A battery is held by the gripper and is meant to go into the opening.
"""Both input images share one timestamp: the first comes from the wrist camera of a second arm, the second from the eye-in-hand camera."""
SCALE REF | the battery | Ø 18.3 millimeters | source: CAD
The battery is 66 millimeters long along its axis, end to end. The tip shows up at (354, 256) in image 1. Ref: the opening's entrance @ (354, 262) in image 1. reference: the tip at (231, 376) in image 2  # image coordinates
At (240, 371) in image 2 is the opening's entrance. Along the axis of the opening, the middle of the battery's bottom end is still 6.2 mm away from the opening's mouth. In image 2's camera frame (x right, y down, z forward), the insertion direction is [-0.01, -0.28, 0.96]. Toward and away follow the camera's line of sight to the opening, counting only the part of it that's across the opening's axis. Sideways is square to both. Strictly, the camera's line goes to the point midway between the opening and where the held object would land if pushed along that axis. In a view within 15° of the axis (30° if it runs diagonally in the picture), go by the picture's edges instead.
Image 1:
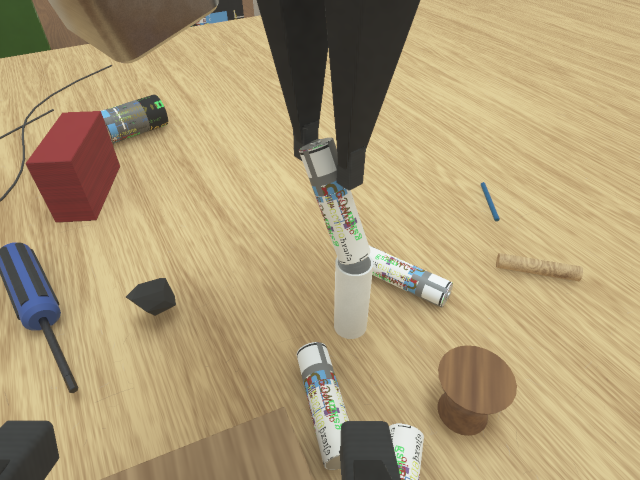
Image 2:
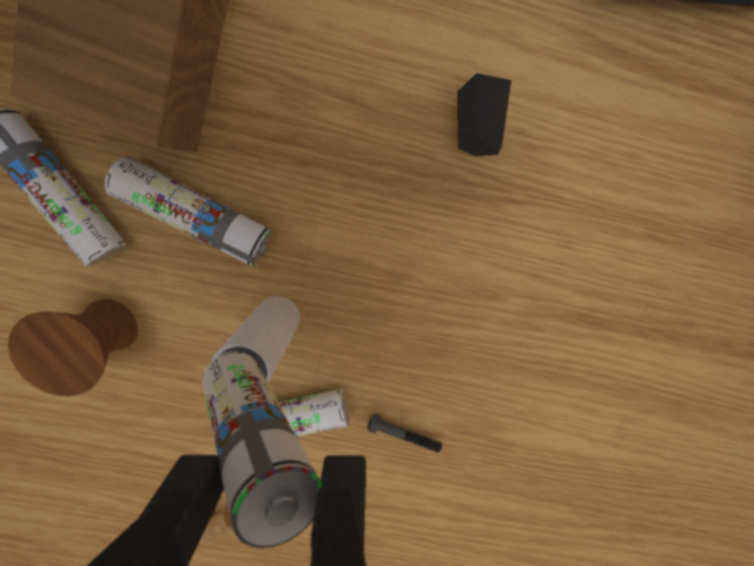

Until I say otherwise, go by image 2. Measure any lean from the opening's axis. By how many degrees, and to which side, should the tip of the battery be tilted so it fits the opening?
21° to the right

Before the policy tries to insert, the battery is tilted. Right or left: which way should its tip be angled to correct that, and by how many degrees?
Right, 21 degrees

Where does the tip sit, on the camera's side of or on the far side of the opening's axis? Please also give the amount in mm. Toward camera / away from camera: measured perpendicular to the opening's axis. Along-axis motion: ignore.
0.3 mm to the camera's side

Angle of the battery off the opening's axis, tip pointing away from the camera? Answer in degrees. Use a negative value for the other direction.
18

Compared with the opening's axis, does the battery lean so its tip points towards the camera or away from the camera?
away

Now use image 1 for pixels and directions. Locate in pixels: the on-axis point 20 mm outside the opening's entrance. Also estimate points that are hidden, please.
(356, 235)

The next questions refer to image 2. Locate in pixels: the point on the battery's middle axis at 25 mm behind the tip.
(244, 412)

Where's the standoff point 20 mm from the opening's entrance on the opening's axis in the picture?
(219, 401)

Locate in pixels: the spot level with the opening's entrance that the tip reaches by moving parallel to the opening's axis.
(237, 368)

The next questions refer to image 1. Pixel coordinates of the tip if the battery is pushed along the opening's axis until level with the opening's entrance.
(354, 264)

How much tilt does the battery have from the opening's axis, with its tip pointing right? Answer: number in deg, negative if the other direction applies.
21
